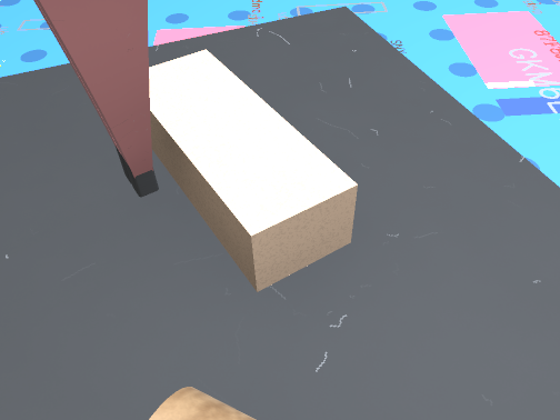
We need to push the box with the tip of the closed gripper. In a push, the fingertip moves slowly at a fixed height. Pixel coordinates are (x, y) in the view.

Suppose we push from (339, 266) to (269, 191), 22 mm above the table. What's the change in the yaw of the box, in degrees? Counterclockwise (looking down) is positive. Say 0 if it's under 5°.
0
